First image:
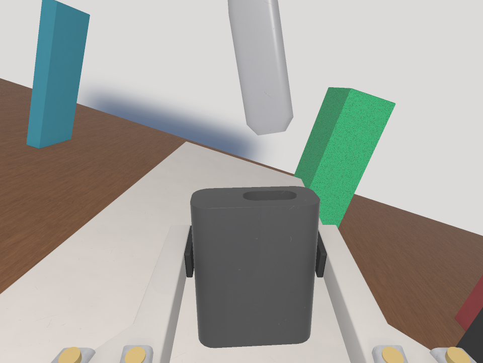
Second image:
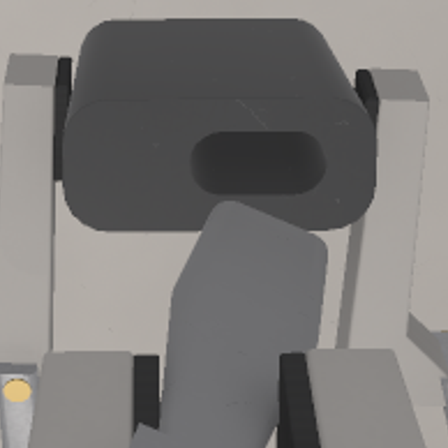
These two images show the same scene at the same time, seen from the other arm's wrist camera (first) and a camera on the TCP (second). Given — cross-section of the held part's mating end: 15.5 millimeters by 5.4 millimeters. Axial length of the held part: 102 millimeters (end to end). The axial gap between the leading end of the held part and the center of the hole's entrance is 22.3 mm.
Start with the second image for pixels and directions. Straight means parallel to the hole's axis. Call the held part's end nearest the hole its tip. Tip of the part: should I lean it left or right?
Left.
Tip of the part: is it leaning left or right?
Right.
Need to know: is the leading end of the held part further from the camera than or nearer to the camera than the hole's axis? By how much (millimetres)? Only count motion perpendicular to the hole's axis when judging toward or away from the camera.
Further, 1.8 mm
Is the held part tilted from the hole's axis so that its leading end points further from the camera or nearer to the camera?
Further
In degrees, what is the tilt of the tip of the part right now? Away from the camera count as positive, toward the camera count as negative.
+8.2°
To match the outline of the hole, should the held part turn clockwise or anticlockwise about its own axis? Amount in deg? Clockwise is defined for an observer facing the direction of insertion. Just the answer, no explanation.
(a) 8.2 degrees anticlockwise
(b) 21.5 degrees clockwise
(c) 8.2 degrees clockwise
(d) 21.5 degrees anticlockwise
d
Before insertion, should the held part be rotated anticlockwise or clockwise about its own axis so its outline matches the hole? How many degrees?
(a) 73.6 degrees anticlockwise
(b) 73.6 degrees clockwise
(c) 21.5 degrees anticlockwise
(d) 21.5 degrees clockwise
c
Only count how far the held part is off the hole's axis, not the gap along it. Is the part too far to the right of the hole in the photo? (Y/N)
N
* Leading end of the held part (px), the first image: (271, 133)
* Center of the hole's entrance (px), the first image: (269, 195)
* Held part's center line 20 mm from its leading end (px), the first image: (261, 69)
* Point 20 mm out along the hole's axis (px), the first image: (270, 138)
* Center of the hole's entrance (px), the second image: (258, 163)
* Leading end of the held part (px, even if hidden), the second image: (270, 230)
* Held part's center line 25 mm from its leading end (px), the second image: (254, 284)
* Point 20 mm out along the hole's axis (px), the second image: (270, 209)
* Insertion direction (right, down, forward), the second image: [-0.01, -0.26, 0.97]
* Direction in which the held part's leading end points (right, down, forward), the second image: [0.14, -0.15, 0.98]
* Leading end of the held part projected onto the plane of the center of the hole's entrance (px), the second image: (257, 176)
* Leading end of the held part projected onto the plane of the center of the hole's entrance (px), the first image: (270, 197)
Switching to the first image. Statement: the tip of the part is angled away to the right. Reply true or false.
true
